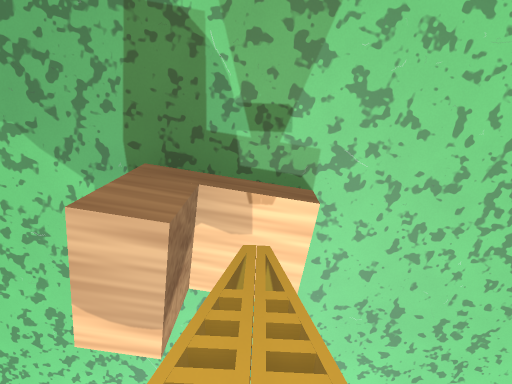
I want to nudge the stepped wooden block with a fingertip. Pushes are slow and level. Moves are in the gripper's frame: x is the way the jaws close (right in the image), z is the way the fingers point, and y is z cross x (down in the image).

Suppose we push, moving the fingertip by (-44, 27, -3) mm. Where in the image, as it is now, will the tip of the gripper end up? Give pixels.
(142, 316)

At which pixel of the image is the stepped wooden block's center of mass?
(190, 243)

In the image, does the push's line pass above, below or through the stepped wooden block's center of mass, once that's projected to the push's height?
Below it

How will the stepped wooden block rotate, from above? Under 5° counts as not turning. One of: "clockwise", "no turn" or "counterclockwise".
clockwise
